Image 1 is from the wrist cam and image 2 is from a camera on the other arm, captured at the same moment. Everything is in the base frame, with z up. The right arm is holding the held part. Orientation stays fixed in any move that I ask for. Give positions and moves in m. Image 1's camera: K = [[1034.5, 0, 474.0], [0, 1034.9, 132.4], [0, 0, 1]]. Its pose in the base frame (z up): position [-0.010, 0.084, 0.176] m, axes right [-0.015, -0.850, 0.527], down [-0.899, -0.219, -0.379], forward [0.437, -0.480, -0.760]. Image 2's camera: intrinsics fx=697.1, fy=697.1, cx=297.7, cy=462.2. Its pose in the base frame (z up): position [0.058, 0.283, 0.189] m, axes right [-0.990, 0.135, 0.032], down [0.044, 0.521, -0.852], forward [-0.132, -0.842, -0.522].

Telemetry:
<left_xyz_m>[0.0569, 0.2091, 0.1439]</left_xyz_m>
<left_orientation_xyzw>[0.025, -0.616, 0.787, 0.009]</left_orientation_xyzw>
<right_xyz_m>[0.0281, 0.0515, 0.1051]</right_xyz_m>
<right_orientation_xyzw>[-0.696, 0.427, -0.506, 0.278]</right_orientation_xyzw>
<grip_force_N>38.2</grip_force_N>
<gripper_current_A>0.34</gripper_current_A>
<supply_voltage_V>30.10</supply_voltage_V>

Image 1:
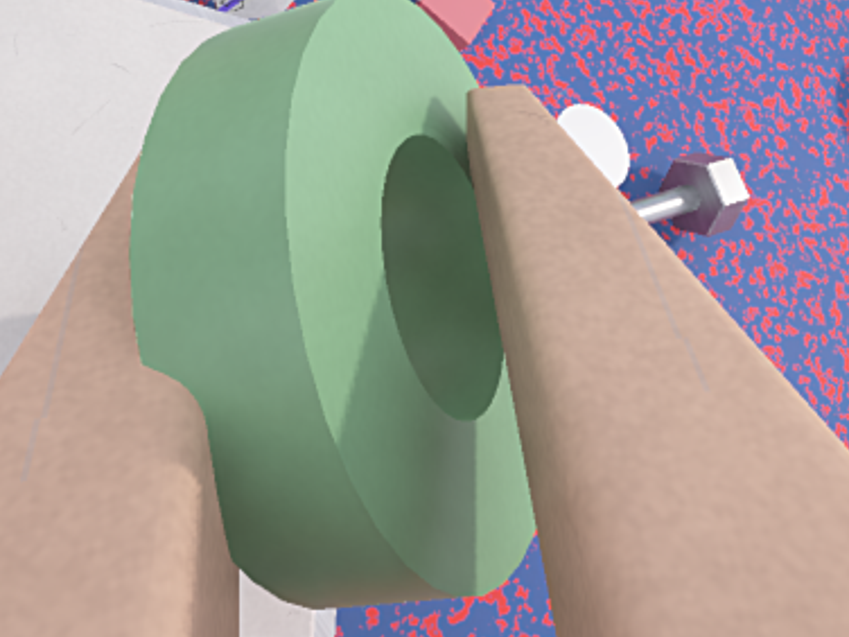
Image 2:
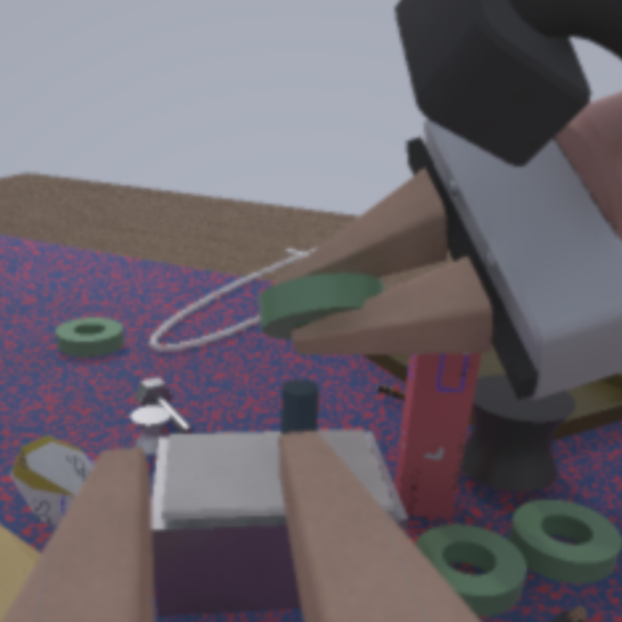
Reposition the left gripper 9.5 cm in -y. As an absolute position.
[0.0569, 0.1141, 0.1439]

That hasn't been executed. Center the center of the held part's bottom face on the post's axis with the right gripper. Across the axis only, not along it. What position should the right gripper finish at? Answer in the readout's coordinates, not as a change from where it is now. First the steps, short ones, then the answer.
Now at [0.0281, 0.0515, 0.1051]
Move by [0.0077, 0.0005, 0.0000]
x: 0.0281 + 0.0077 = 0.0358
y: 0.0515 + 0.0005 = 0.0520
z: 0.1051 + 0.0000 = 0.1051
=> [0.0358, 0.0520, 0.1051]
